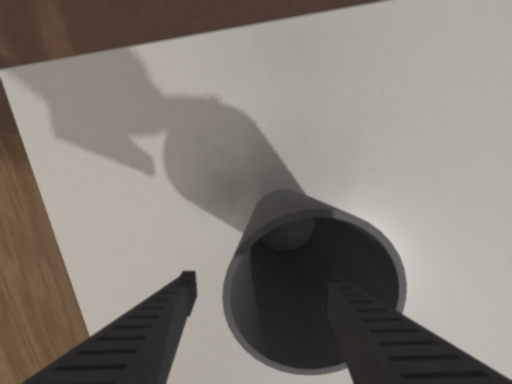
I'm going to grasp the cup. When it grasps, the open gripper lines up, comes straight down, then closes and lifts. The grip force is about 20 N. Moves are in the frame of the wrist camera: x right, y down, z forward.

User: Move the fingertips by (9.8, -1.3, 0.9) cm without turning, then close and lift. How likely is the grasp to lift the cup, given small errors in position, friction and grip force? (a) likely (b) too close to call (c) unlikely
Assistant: c
